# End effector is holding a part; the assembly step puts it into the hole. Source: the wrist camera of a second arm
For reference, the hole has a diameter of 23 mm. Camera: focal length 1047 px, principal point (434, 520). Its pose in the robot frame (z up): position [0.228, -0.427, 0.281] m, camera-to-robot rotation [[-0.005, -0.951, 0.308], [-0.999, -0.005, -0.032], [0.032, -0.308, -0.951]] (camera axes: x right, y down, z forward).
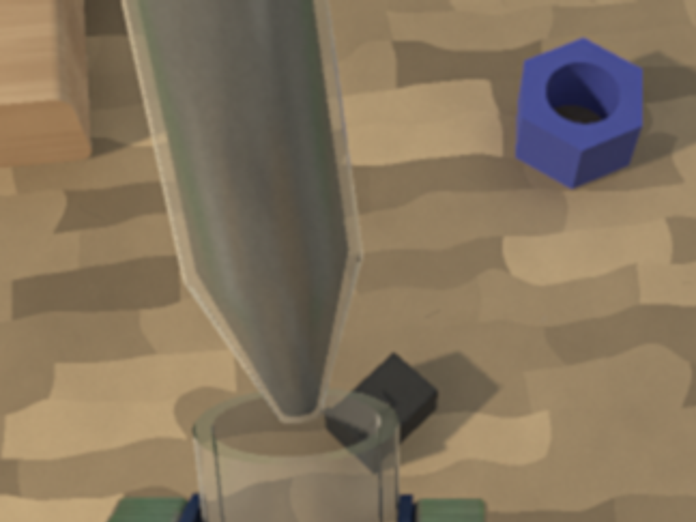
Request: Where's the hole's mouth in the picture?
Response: (296, 422)
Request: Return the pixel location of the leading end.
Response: (300, 415)
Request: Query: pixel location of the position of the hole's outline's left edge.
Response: (211, 427)
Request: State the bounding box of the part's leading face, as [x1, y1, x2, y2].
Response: [279, 406, 321, 423]
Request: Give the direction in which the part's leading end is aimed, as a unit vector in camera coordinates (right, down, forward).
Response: [0.10, 0.87, 0.47]
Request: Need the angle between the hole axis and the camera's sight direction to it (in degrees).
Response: 68°
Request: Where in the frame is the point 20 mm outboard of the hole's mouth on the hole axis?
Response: (286, 277)
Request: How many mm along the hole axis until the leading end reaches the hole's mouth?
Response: 2.9 mm
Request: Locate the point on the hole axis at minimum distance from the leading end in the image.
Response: (295, 402)
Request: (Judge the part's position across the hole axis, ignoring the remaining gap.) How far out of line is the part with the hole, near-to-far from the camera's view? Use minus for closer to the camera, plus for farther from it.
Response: -4.7 mm
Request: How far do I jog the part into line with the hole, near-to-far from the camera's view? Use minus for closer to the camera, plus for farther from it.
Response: +4.7 mm
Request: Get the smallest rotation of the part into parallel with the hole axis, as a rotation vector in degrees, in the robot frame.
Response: [4, 1, -4]
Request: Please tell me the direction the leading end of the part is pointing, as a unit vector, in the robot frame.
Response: [-0.69, -0.12, -0.72]
